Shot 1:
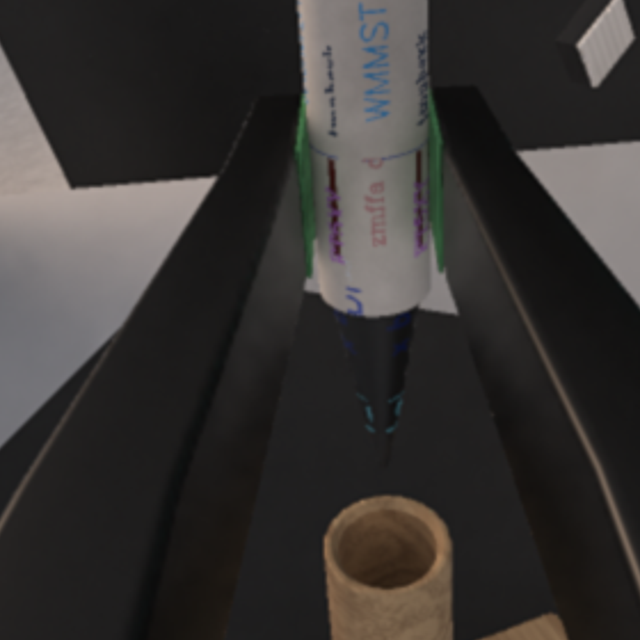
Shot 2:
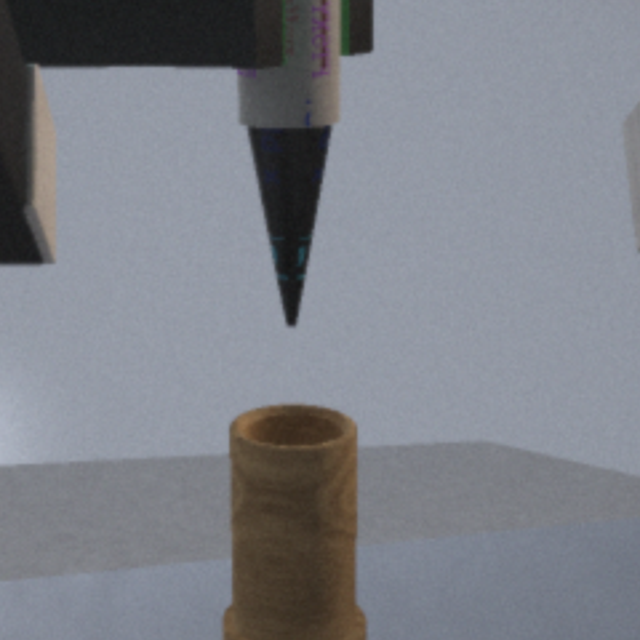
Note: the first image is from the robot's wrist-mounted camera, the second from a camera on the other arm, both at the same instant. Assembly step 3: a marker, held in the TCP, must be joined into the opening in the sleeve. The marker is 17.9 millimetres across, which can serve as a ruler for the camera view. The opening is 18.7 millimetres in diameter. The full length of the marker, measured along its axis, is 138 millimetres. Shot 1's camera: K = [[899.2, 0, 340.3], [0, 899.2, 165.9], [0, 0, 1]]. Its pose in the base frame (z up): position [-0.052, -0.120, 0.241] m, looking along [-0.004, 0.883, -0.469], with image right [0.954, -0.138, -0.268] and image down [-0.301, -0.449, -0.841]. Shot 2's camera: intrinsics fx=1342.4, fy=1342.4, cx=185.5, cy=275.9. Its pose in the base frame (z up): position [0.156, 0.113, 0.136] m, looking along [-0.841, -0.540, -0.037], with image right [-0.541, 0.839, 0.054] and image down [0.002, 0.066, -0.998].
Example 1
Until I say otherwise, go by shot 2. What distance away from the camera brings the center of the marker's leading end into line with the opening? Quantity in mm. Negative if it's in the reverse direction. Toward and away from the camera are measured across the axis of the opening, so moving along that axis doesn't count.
0
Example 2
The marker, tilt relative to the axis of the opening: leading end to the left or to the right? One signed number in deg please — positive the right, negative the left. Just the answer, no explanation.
0
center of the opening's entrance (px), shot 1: (387, 542)
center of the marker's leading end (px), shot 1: (383, 464)
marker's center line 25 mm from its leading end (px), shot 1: (378, 348)
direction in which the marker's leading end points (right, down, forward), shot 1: [0.05, 0.91, 0.42]
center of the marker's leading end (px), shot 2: (291, 325)
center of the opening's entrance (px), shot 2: (293, 425)
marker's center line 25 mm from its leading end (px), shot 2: (290, 191)
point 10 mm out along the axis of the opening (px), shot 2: (292, 374)
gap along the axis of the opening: 19 mm
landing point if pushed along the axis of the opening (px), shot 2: (292, 424)
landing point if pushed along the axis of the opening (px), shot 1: (387, 543)
